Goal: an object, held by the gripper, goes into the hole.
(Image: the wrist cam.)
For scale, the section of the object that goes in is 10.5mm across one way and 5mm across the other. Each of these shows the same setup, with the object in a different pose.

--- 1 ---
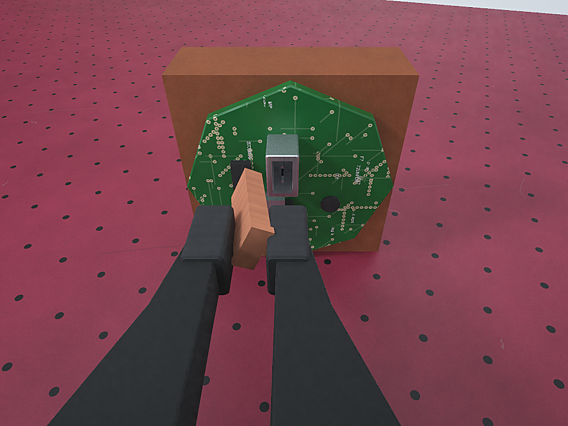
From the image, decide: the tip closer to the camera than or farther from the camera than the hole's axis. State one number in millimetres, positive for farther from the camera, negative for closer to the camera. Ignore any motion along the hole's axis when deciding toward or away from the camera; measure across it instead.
2.1
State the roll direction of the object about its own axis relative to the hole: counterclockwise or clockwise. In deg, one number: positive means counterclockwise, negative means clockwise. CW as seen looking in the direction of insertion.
-26
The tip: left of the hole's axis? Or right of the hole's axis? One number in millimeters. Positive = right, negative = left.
-10.2
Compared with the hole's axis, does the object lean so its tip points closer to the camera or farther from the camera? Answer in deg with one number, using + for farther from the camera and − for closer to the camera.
5
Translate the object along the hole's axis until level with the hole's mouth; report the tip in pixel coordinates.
x=246, y=180

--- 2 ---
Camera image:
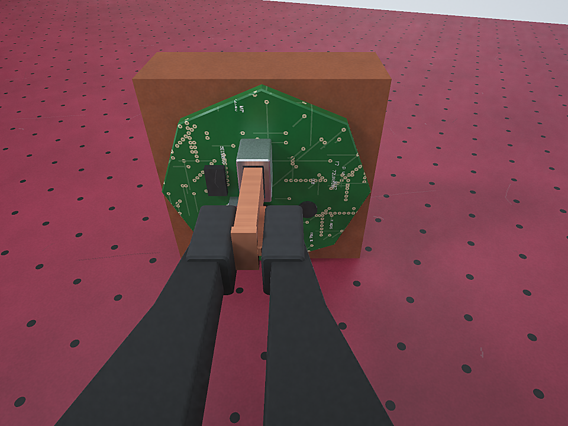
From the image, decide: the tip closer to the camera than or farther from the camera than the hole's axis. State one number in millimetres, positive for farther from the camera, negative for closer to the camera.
0.0
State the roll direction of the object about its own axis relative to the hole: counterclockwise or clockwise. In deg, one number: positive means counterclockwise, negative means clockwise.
0
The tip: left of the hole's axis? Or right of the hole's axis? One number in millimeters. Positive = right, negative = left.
0.0
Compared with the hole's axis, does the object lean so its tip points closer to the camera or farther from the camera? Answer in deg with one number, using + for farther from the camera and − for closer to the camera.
0
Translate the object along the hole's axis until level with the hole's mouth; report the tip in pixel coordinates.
x=254, y=182
